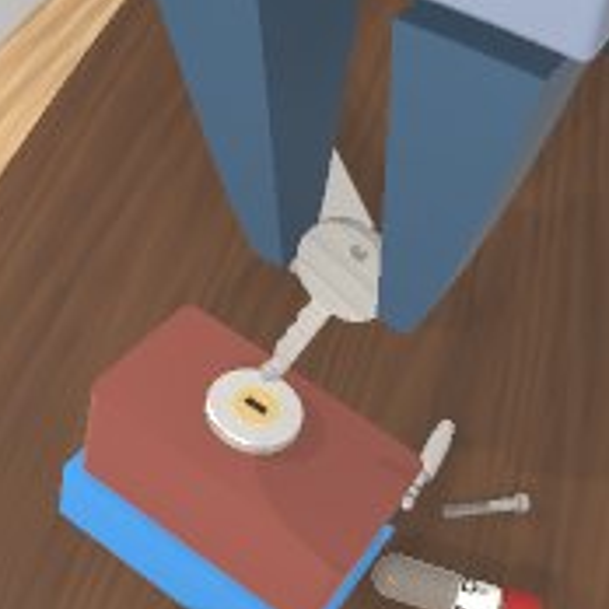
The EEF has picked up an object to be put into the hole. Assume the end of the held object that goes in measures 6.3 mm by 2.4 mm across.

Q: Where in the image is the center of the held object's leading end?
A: [265, 376]
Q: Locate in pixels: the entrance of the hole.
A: [256, 405]
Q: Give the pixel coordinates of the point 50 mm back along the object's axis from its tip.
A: [359, 254]
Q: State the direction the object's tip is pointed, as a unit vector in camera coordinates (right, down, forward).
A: [-0.31, 0.43, 0.85]
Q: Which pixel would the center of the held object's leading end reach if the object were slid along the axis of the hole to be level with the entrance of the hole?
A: [254, 407]
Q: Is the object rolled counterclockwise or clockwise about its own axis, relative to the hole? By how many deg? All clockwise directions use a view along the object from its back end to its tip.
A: Hard to tell from this view: somewhere between 24.0 degrees clockwise and 22.0 degrees counterclockwise. A closer look or another angle would help.
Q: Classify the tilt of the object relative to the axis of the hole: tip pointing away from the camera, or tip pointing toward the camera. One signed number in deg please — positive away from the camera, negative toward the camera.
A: 3.5
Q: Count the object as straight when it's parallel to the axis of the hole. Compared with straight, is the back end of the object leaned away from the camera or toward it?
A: Toward the camera
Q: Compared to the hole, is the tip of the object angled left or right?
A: Left.
